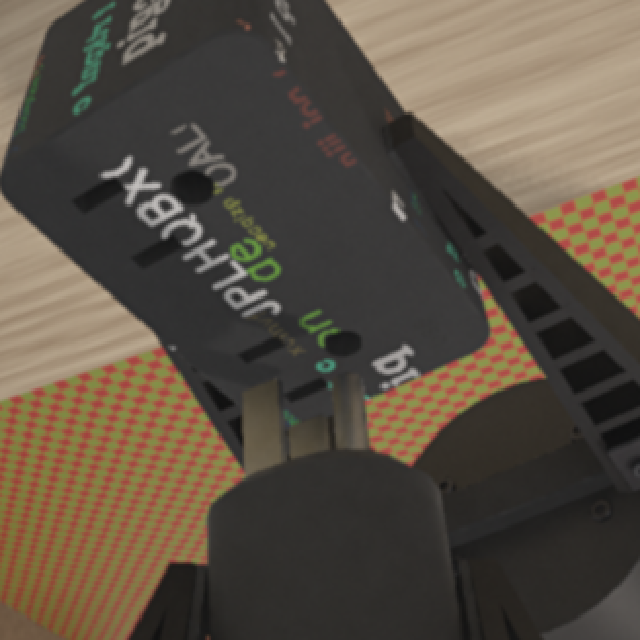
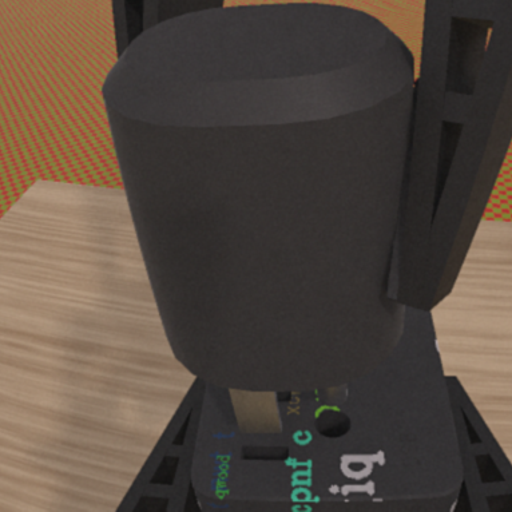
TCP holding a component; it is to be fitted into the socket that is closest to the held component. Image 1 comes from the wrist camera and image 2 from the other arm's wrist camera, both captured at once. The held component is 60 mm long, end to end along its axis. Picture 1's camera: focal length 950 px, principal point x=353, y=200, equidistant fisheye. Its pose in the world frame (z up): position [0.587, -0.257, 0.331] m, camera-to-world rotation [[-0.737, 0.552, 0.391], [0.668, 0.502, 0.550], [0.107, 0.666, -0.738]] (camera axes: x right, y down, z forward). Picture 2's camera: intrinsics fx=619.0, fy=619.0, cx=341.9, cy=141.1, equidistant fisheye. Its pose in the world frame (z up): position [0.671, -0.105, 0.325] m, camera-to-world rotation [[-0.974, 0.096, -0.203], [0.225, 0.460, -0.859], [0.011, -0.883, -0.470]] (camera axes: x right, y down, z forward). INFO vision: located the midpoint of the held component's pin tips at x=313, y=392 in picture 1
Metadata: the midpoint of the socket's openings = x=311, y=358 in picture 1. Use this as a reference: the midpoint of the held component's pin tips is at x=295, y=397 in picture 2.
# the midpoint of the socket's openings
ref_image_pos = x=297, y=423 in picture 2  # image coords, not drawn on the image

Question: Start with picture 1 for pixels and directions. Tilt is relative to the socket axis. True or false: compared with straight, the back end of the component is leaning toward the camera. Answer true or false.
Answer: false

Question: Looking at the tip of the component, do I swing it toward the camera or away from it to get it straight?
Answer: Away

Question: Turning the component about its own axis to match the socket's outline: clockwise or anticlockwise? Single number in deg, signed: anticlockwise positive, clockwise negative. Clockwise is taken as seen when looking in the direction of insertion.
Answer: 0

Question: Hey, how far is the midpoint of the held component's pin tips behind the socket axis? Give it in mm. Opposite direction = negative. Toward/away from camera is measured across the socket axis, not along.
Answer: 0.0
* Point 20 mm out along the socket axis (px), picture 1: x=319, y=463
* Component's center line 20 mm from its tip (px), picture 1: x=323, y=508
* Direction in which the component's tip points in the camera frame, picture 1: [-0.09, -0.70, 0.71]
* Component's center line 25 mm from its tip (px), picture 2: x=281, y=286
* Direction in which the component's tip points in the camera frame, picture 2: [0.03, 0.87, 0.50]
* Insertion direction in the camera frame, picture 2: [-0.01, 0.90, 0.44]
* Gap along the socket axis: 6.9 mm
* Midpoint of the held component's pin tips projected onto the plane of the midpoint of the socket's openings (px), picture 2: x=297, y=423
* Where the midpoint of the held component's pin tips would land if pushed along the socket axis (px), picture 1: x=311, y=358
